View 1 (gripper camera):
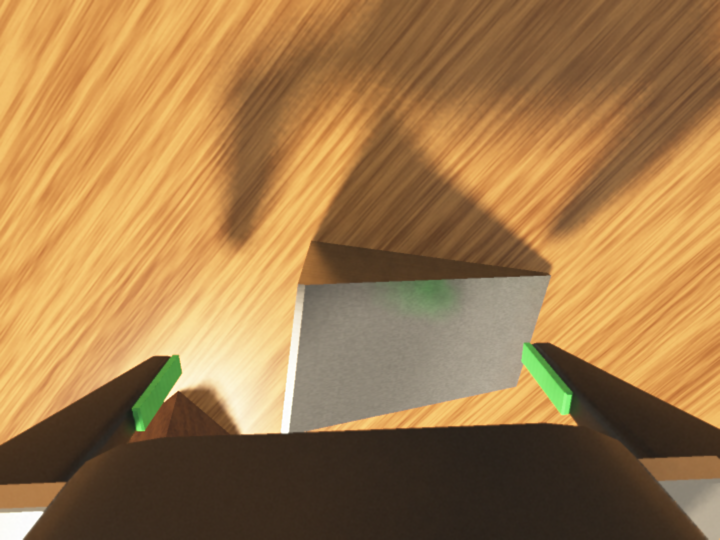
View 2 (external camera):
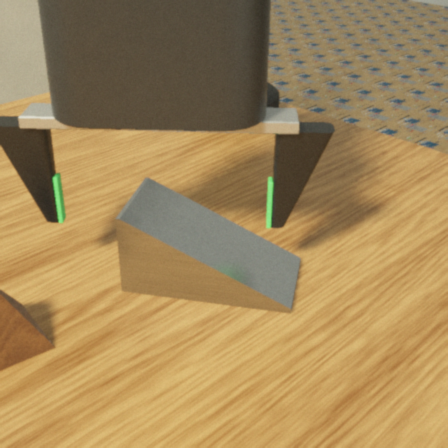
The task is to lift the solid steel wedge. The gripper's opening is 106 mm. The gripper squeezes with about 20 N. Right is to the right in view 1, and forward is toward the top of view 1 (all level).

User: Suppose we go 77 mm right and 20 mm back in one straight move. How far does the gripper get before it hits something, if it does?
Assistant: About 34 mm
